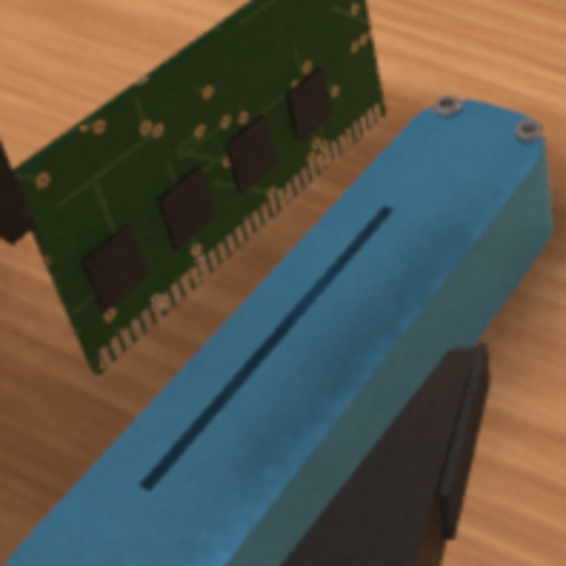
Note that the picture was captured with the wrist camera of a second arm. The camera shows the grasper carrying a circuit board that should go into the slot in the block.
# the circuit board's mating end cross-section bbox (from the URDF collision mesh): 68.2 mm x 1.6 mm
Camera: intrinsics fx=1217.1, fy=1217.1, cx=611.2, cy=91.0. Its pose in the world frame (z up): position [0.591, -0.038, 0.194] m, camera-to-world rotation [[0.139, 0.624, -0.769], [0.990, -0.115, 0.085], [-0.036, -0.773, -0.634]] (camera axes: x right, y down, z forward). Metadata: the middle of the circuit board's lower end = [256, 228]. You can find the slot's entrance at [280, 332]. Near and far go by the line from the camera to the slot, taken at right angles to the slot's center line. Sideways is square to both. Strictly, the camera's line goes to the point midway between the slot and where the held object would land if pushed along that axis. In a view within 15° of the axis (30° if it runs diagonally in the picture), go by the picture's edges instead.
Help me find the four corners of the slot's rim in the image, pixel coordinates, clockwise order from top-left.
[382, 206], [393, 210], [152, 489], [139, 483]

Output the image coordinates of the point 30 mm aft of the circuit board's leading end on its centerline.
[215, 81]

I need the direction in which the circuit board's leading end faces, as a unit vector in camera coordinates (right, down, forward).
[0.03, 0.80, 0.60]

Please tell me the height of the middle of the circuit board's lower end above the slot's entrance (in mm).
27.5 mm

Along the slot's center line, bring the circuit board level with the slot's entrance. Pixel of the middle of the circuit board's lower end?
[290, 337]

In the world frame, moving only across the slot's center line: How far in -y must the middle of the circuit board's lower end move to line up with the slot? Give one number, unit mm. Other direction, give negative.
2.0

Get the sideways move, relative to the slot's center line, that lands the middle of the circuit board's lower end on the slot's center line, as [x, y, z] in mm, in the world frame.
[-1.4, -2.0, 0.0]

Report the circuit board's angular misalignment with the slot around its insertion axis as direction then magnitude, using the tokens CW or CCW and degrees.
CW 2.4

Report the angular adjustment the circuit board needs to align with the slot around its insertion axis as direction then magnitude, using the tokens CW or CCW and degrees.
CCW 2.4

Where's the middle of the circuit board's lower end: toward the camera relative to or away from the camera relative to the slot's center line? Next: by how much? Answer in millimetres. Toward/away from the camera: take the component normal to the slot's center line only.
Toward, 1.9 mm

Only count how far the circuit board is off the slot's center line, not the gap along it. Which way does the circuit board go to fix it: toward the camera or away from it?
Away from the camera, 1.9 mm.

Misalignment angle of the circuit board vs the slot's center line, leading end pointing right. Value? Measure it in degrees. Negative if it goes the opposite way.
-1.4

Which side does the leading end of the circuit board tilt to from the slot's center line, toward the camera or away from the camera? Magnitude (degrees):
Toward, 2.0 degrees

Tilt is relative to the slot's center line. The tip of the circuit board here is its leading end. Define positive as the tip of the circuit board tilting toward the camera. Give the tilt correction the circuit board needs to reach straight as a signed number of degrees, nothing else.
-2.0

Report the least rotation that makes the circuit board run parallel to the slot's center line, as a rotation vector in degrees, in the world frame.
[1, 2, 0]

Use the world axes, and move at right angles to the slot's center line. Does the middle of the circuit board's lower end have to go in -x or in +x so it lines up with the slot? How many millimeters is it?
-x, 1.4 mm

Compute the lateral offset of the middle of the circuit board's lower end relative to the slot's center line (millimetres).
2.4 mm

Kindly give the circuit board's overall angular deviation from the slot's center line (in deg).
2.5 degrees
